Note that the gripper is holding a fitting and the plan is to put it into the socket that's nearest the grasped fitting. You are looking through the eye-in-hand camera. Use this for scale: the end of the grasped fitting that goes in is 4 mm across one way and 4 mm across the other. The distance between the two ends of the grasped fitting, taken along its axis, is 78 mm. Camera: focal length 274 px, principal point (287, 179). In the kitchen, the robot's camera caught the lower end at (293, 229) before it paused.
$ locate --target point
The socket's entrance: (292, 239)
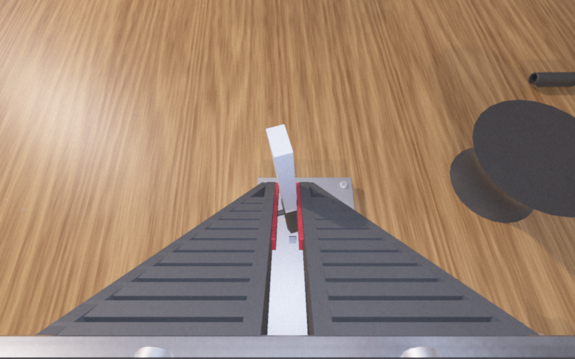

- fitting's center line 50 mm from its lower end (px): (286, 188)
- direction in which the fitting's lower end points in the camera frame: [0.06, 0.43, 0.90]

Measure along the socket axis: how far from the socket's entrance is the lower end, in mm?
Can't tell exactly when looking along the axis: probably 18 to 35 mm. A side view would help.
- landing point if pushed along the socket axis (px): (292, 240)
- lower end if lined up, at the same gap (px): (293, 228)

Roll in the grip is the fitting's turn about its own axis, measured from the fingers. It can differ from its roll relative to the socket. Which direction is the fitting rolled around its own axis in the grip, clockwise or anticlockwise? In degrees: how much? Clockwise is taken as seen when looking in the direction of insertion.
Unclear from this view: somewhere between 7 deg clockwise and 27 deg anticlockwise. I'd look again from closer, or from another side.

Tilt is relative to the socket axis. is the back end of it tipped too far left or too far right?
left

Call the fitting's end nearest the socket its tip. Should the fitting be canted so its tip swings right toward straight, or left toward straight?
Left

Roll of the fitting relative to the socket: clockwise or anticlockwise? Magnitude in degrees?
Unclear from this view: somewhere between 6 deg clockwise and 28 deg anticlockwise. A closer look or another angle would help.
